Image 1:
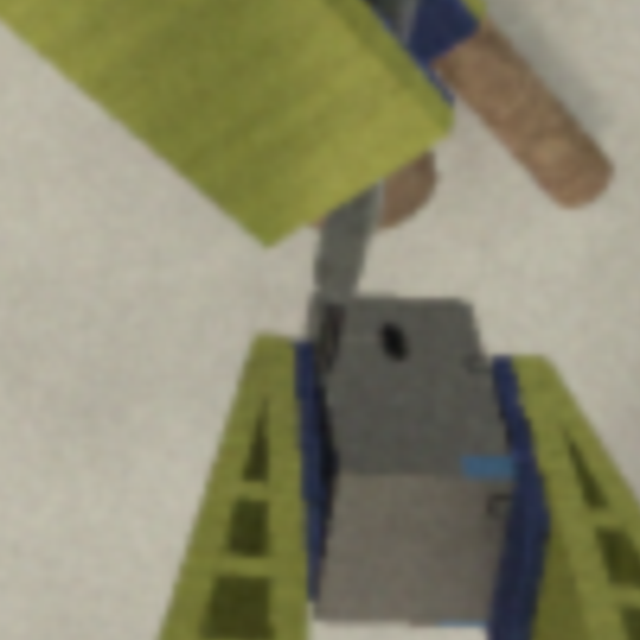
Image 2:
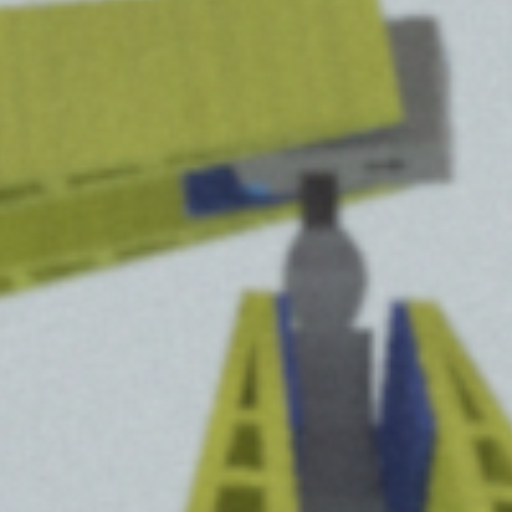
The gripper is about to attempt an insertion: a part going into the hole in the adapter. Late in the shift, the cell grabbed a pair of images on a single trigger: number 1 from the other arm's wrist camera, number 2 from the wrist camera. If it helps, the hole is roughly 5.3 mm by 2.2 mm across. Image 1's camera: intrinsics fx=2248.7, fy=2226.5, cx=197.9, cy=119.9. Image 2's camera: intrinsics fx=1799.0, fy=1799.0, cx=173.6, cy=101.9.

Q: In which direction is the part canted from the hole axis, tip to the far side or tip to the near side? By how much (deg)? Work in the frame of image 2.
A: 1.8 degrees to the near side
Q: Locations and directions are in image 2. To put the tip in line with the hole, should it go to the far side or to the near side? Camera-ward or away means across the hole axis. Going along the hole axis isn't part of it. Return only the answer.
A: far side
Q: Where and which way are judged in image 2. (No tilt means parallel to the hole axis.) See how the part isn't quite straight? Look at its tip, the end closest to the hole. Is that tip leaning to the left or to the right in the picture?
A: Left
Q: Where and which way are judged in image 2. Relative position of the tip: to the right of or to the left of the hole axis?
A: left
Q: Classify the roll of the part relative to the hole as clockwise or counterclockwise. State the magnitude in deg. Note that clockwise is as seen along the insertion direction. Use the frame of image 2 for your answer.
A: Hard to tell from this view: somewhere between 33.0 degrees clockwise and 3.0 degrees clockwise. I'd look again from closer, or from another side.
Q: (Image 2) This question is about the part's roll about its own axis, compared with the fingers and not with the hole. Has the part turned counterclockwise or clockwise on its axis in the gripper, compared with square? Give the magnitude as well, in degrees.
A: Hard to tell from this view: probably between 21.0 degrees clockwise and 9.0 degrees counterclockwise. A closer look or another angle would help.
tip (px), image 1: (325, 357)
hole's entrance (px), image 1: (393, 341)
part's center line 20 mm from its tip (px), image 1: (365, 147)
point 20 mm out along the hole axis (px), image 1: (426, 143)
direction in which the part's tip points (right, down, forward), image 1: [-0.13, 0.88, 0.46]
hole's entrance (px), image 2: (385, 165)
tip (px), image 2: (318, 173)
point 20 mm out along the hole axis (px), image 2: (389, 331)
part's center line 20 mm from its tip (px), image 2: (327, 345)
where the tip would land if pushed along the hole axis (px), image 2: (317, 149)
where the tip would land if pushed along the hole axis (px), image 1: (321, 386)
